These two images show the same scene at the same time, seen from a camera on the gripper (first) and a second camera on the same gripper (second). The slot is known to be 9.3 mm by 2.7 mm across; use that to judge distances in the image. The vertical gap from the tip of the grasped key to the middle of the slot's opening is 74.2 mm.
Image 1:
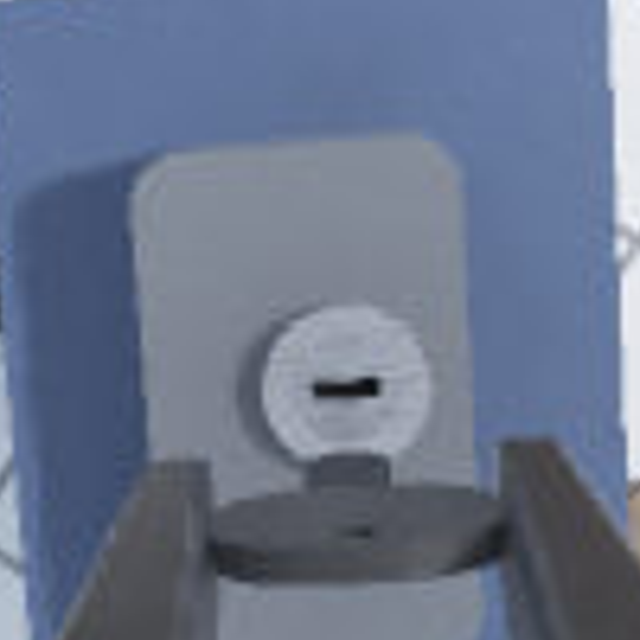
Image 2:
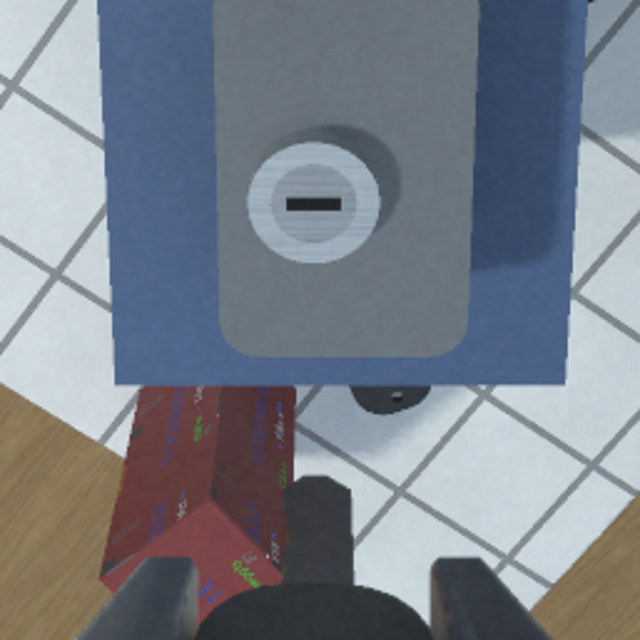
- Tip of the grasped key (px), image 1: x=349, y=462
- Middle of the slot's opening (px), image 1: x=346, y=389
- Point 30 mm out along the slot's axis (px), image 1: x=349, y=427
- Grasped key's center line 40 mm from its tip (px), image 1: x=356, y=549
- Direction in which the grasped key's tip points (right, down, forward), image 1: [0.11, -0.18, 0.98]
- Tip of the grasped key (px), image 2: x=315, y=482
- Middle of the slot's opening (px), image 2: x=313, y=203
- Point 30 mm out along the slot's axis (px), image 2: x=313, y=285
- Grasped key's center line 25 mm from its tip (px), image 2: x=314, y=623
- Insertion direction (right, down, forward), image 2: [0.00, -0.29, 0.96]
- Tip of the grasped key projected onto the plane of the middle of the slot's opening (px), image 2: x=315, y=225
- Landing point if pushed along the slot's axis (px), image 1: x=343, y=360
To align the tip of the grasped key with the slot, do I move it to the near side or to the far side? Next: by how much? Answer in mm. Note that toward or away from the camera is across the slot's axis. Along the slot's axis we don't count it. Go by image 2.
Near side, 4.0 mm
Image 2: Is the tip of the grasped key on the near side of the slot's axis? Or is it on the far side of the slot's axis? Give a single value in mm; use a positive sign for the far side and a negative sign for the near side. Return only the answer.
4.0
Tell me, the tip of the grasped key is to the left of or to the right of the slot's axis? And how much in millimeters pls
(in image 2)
Right, 0.2 mm
